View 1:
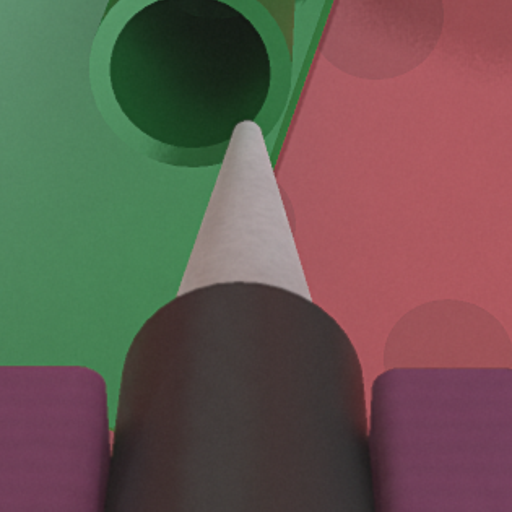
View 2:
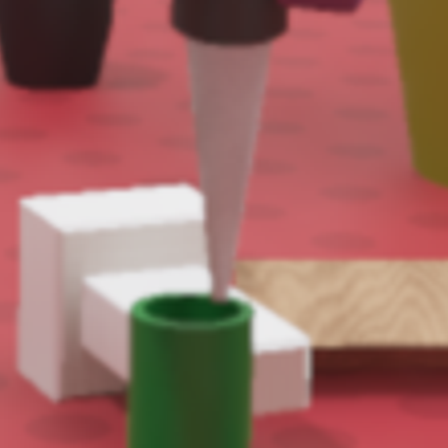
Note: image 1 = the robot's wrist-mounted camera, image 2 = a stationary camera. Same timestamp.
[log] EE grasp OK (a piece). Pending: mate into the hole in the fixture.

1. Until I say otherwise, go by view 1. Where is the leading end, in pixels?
(247, 133)
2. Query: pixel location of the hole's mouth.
(189, 72)
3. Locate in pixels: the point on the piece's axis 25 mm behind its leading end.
(244, 281)
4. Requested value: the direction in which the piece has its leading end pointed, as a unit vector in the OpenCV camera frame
[0.06, -0.30, 0.95]
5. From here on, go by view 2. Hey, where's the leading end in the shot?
(219, 296)
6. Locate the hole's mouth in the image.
(192, 308)
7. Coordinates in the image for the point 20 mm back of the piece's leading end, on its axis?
(224, 159)
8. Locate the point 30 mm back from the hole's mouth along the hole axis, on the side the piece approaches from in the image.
(197, 100)
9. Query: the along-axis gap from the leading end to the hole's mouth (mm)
3.5
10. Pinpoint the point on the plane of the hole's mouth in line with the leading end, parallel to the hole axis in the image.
(218, 321)
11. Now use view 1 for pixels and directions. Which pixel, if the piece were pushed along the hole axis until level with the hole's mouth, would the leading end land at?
(249, 119)
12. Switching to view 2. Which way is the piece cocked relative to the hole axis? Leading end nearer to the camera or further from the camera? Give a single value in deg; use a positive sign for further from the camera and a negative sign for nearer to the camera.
5
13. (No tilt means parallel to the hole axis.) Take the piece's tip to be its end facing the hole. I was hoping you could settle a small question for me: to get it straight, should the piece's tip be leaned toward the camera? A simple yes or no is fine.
Yes
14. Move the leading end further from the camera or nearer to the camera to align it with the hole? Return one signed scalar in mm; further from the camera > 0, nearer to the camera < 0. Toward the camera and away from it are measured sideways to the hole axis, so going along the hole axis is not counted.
5.6
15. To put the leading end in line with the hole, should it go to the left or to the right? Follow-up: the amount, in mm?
3.7 mm left
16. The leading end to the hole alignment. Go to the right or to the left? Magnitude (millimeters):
3.7 mm left
